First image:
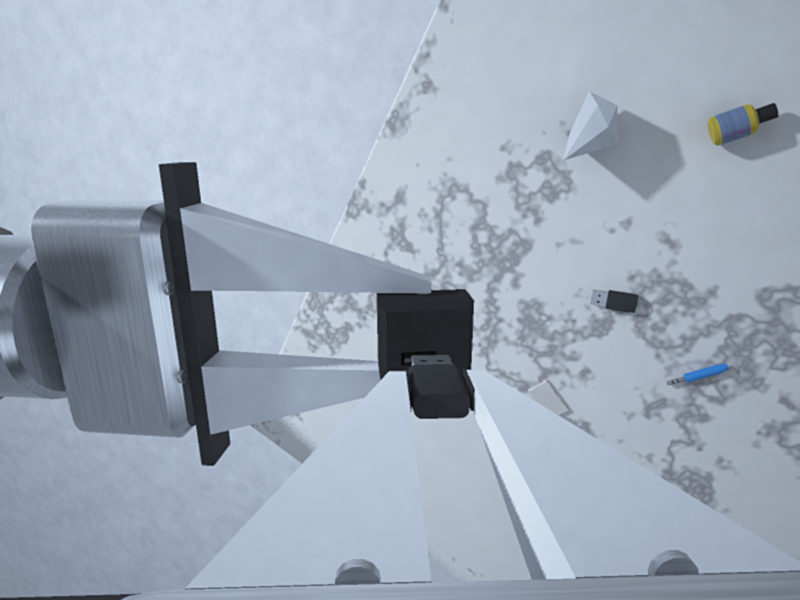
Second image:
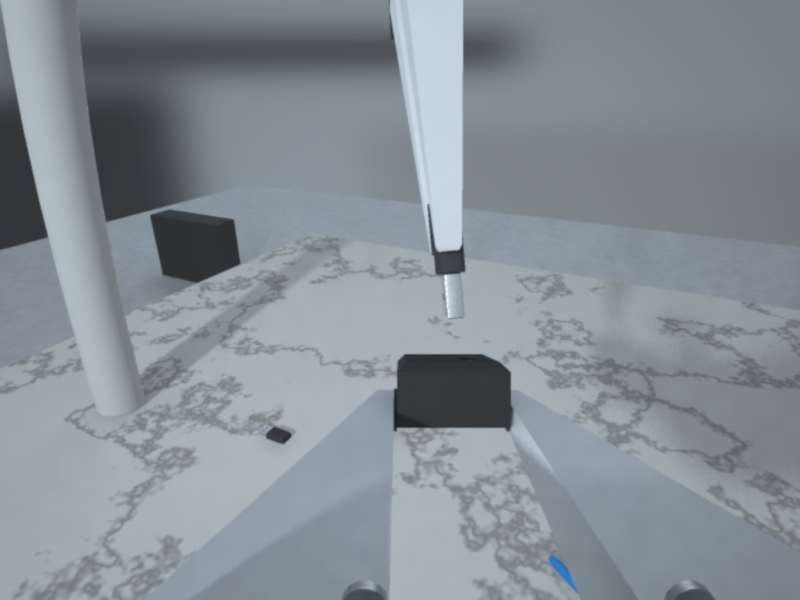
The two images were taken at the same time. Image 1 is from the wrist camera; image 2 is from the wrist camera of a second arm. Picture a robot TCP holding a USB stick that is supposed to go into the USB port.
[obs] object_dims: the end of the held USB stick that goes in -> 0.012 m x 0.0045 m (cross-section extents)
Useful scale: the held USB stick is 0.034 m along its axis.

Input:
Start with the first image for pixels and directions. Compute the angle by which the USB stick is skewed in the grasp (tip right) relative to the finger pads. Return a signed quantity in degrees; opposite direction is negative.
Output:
0
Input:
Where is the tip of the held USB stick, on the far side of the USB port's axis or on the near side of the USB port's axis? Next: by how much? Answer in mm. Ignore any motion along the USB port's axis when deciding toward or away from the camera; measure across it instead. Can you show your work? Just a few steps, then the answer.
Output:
The first image: tip at [430, 361], USB port at [419, 358]
The second image: tip at [453, 316], USB port at [468, 358]
Let g be the gap along the axis, d the offset away from the first image's camera, and s the offset to the right in the first image
s ≈ 3.1 mm
In the first image it looks 2.1 mm out along the axis: 0.43 g + 0.9 d - 0.02 s = 2.1
In the second image it looks 11.4 mm out along the axis: 1.0 g + 0.03 d + 0.07 s = 11.4
Solving: g = 11.3 mm, d = -3.0 mm
Final answer: near side, 3.0 mm
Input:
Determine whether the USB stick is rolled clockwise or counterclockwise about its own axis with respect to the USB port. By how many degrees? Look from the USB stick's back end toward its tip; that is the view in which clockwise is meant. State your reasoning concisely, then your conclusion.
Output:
Across its tip, its midline runs from [411, 362] to [449, 361]
Matched to the USB port, that would run from [411, 362] to [449, 361]
So it's rolled about 0°
Final answer: 0 deg
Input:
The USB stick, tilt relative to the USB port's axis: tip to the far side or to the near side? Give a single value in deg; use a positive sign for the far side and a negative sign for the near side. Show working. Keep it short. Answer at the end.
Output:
If it were straight, the USB stick would be seen about 26° from end-on
It's seen about 20° from end-on
Its back end leans 26 - 20 = 6° to the near side, so its tip points to the far side
Final answer: +6
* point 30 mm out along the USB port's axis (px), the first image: [433, 401]
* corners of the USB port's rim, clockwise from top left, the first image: [400, 352], [437, 350], [437, 364], [400, 366]
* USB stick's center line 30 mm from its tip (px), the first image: [440, 399]
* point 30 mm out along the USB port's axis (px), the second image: [468, 248]
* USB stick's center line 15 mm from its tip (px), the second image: [449, 262]
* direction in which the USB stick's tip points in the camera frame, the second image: [0.09, 0.99, 0.04]
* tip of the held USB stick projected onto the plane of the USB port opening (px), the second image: [454, 357]
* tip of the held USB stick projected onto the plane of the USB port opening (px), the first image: [425, 347]
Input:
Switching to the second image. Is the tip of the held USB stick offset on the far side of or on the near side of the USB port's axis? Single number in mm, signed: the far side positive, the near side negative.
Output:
+1.5
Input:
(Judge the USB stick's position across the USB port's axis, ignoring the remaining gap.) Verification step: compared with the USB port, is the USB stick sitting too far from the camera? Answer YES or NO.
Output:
YES
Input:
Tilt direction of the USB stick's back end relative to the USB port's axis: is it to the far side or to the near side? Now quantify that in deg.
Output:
near side, 5 deg
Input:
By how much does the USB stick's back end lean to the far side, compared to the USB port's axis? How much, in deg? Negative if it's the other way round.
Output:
-5
